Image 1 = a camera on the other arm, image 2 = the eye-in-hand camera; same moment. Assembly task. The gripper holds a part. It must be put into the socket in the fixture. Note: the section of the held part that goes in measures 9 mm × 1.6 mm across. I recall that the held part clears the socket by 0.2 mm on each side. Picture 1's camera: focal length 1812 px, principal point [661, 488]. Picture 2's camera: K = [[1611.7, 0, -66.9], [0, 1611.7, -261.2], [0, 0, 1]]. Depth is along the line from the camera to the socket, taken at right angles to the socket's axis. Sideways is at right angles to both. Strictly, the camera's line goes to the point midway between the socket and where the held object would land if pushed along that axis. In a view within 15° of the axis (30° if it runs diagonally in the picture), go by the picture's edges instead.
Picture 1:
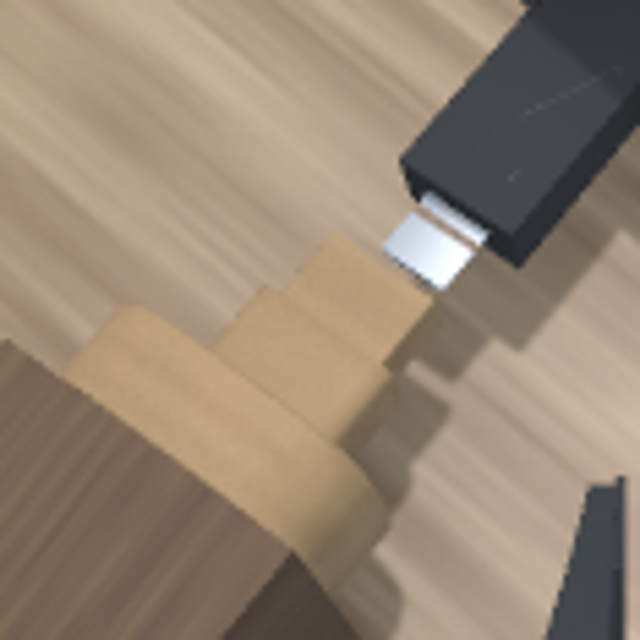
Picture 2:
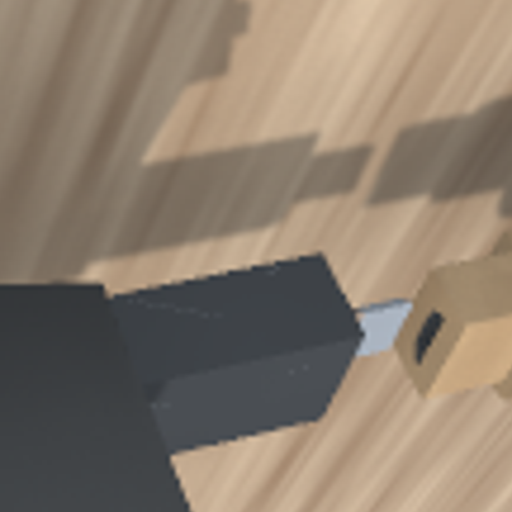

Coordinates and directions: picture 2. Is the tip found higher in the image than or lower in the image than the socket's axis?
Higher
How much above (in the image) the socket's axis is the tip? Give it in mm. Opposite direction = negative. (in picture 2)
1.9
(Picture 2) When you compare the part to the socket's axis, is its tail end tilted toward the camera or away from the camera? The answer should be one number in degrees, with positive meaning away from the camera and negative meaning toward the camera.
0
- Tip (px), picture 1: [412, 271]
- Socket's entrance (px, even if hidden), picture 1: [388, 278]
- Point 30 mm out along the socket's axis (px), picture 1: [551, 86]
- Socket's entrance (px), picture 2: [426, 334]
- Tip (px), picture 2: [397, 320]
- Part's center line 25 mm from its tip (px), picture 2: [173, 369]
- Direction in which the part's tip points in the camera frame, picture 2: [0.96, -0.10, 0.27]
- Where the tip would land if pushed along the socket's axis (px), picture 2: [421, 314]
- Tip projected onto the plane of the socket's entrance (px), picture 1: [397, 289]
